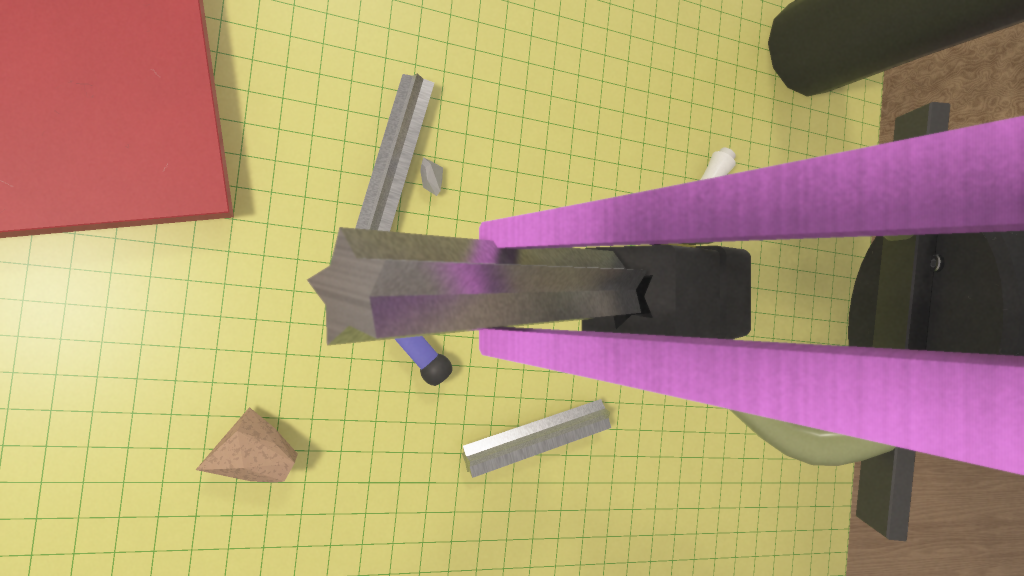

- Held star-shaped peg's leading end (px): (617, 286)
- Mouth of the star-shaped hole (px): (626, 296)
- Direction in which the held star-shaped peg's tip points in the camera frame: [0.58, 0.00, 0.81]
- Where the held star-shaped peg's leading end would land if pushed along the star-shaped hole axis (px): (625, 286)
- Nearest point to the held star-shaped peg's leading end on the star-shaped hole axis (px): (617, 296)
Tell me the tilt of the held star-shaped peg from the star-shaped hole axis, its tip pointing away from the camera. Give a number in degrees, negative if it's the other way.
1
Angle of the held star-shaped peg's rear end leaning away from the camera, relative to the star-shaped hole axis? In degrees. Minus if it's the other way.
-1
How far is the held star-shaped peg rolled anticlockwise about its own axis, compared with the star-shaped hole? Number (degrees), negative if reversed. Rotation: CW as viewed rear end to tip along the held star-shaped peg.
-9
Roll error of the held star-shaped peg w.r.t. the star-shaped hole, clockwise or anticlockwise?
Clockwise
